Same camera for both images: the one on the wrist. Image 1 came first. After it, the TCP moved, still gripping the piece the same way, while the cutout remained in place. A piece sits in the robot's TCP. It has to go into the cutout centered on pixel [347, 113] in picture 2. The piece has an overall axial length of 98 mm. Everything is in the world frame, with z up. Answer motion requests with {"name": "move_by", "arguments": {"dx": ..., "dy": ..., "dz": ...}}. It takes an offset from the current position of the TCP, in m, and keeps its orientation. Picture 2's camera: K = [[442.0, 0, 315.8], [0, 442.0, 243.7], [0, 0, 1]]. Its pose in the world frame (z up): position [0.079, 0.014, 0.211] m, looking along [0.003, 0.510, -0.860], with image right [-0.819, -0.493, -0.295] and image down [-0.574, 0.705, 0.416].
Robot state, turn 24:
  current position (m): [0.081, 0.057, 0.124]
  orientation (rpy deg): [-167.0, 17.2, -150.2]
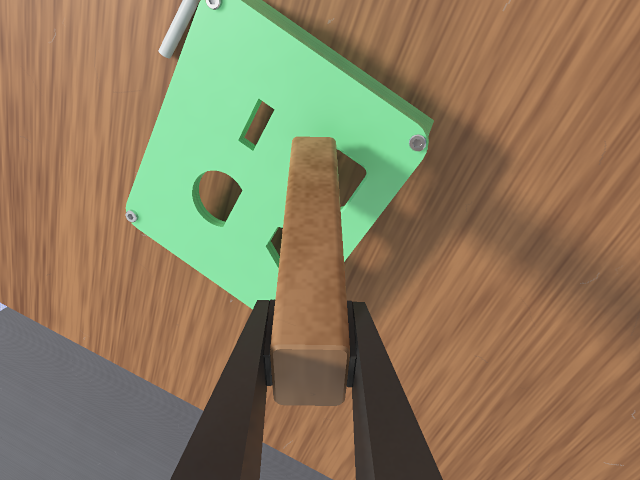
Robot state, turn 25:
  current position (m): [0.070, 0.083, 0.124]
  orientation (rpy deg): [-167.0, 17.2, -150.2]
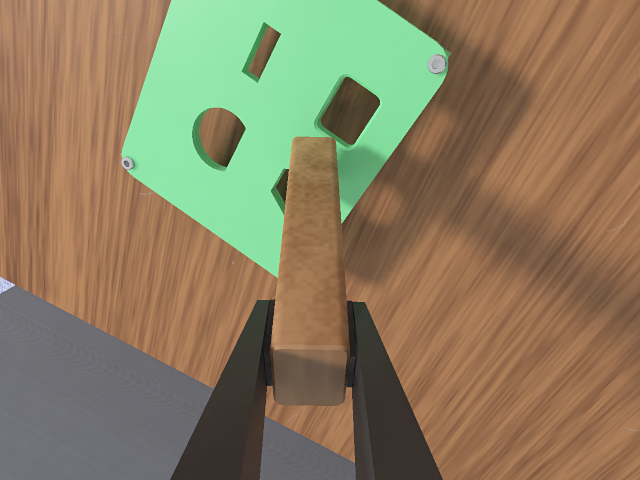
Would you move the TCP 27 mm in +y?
{"name": "move_by", "arguments": {"dx": 0.000, "dy": 0.027, "dz": 0.000}}
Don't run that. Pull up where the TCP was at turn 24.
[0.081, 0.057, 0.124]
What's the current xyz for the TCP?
[0.070, 0.083, 0.124]
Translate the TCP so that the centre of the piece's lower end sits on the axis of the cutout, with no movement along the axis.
{"name": "move_by", "arguments": {"dx": 0.000, "dy": -0.020, "dz": 0.000}}
